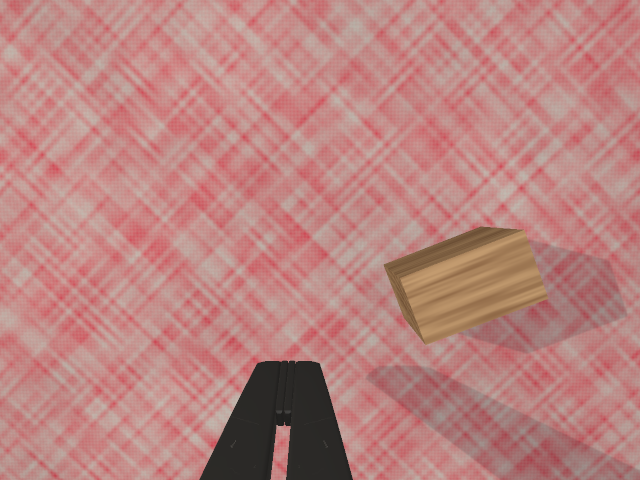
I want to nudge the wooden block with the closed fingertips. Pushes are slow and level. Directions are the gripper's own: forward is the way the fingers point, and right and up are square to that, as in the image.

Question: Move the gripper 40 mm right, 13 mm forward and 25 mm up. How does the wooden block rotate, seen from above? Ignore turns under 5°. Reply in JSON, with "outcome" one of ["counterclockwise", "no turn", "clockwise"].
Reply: {"outcome": "clockwise"}

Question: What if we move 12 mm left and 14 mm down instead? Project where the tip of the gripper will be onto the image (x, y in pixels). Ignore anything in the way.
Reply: (255, 394)

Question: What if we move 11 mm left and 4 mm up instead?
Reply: (251, 357)

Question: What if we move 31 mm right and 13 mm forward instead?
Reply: (384, 334)

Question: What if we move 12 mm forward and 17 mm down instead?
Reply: (294, 369)

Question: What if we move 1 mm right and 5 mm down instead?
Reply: (293, 378)

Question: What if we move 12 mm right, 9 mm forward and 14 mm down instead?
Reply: (327, 371)
